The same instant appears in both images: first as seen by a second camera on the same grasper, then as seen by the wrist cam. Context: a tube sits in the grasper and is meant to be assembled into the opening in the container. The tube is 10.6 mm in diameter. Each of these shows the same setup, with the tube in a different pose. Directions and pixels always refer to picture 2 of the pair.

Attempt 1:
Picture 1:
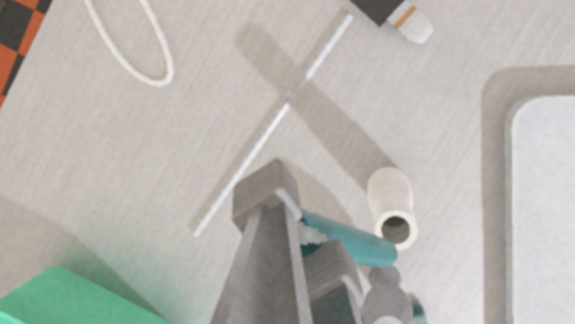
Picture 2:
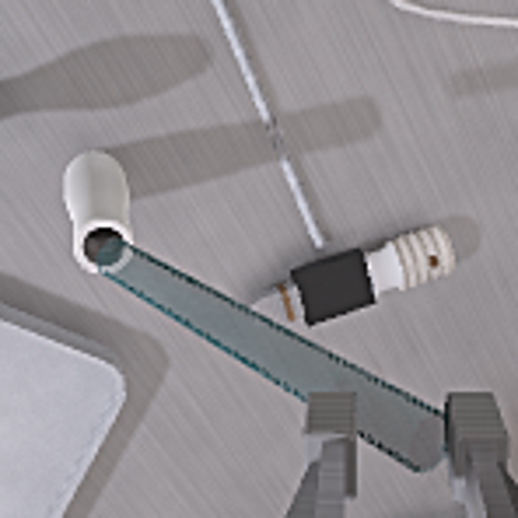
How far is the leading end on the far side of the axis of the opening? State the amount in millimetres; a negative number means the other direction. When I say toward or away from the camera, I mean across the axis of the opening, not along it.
-5.2
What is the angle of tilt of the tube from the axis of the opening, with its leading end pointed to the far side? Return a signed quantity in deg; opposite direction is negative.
-1.4
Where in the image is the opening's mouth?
[104, 246]
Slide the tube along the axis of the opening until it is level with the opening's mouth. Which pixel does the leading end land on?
[110, 229]

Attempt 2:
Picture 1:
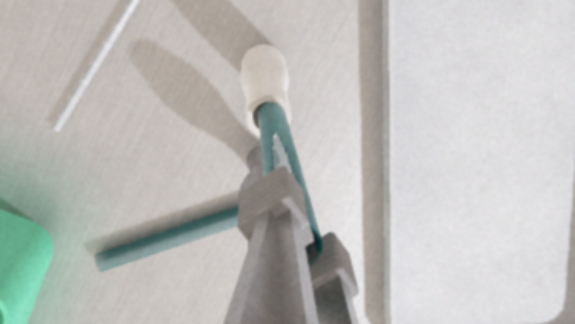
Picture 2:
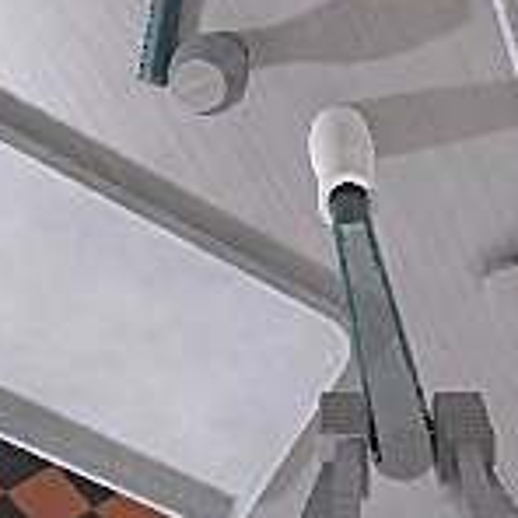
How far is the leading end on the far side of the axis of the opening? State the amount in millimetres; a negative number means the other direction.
1.5
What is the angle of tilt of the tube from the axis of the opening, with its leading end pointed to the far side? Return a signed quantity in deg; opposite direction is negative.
-2.5
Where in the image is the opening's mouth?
[348, 203]
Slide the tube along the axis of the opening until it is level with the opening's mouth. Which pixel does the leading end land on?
[348, 208]

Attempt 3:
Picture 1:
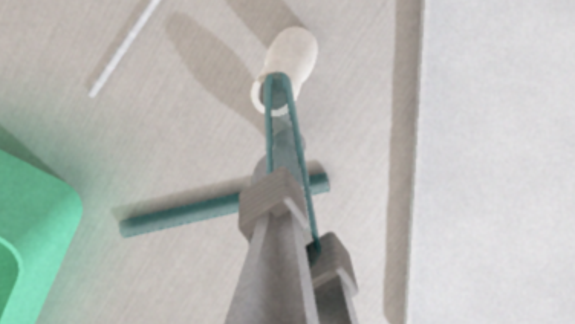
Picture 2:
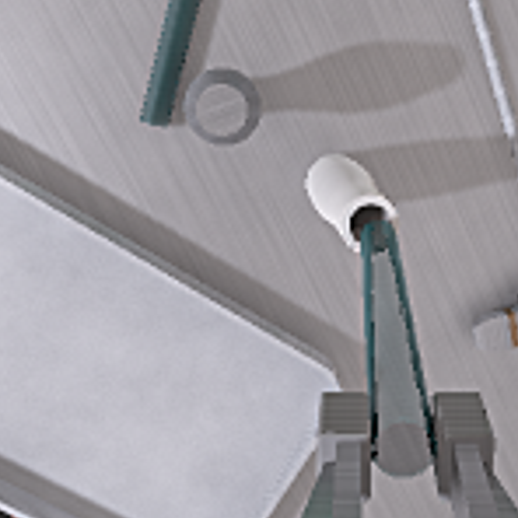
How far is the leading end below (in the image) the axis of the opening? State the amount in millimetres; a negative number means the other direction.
3.6
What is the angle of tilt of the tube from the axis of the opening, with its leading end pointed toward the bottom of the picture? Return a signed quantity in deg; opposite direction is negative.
-5.2
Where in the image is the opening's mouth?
[370, 224]
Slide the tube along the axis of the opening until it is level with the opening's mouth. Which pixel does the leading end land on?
[378, 237]
